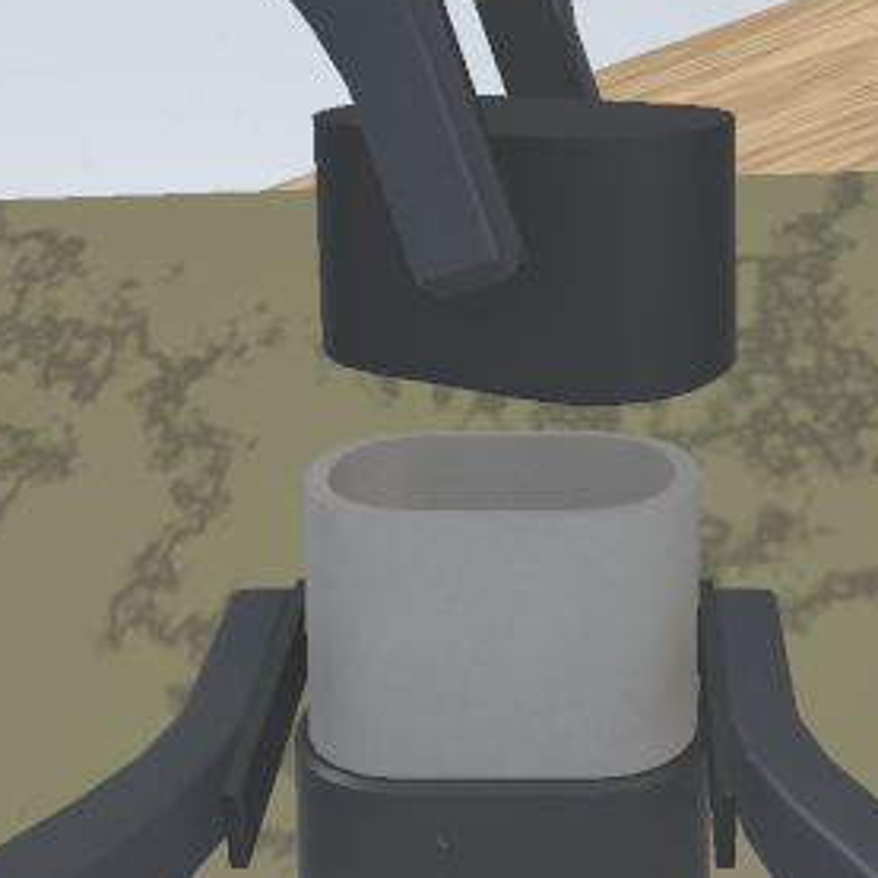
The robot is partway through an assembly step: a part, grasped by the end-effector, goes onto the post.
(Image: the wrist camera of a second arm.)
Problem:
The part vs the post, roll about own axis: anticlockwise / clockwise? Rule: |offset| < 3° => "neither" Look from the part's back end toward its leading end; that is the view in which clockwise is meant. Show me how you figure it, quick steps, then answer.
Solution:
Across its leading end, its midline runs from (356, 324) to (721, 379)
Matched to the post, that would run from (310, 353) to (739, 346)
So it's rolled about 29° clockwise
=> clockwise

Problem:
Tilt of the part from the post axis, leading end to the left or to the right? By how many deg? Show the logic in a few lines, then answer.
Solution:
Leading end at (525, 350)
20 mm back along its center line: (520, 133)
If it were straight, that would be at (523, 133)
The difference has a component of 3.9 px to the left
At about 11.14 px/mm, that's 3.9 / 11.14 = 0.4 mm
Its back end leans asin(0.4 / 20) = 1° that way, so its leading end points to the right
=> right, 1°

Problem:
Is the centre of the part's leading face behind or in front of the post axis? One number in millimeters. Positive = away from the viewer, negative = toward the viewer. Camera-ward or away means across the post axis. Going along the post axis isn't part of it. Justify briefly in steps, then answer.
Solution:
Leading end at (525, 350), post at (502, 470)
Gap along the axis ≈ 10.9 mm
Pushed straight on, it lands at (526, 465)
Its miss has a component of 4.4 px away from the viewer
Scale that way ≈ 4.0 px/mm
Offset = 4.4 / 4.0 = 1.1 mm
=> 1.1

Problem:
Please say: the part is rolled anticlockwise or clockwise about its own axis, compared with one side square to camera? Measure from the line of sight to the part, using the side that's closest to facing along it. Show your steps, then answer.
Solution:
Across its leading end, its midline runs from (356, 324) to (721, 379)
Square to the camera, that would run from (308, 357) to (738, 342)
So it's rolled about 33° clockwise
=> clockwise

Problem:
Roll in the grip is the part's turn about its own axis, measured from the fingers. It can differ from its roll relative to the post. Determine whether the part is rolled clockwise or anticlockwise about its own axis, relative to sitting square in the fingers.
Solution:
clockwise
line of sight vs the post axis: 69°
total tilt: 1°
